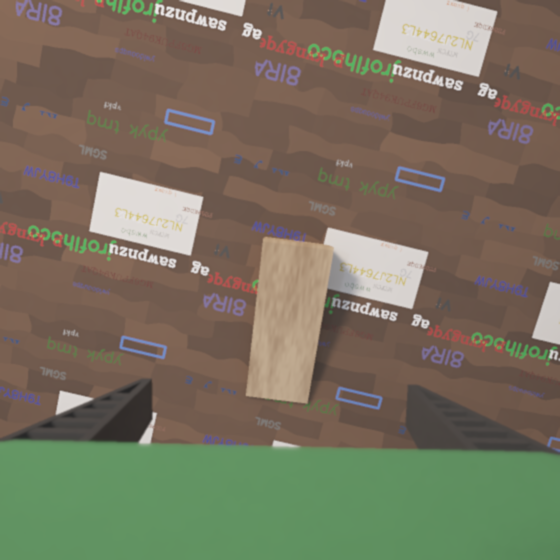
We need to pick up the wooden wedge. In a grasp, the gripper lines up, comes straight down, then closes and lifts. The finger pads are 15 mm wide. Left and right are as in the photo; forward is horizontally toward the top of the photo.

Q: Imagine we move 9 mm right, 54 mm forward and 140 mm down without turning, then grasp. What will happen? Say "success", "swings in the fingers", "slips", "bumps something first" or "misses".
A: success

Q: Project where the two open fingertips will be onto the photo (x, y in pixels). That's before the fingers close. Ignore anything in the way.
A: (226, 236) and (362, 239)

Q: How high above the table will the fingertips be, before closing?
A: 10 mm

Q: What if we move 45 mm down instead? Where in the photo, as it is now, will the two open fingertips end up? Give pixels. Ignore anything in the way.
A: (182, 359) and (378, 364)

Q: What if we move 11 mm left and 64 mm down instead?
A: (169, 348) and (348, 351)

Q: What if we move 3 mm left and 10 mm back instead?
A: (145, 425) and (396, 431)

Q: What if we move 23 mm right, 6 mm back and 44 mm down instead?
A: (230, 373) and (427, 378)
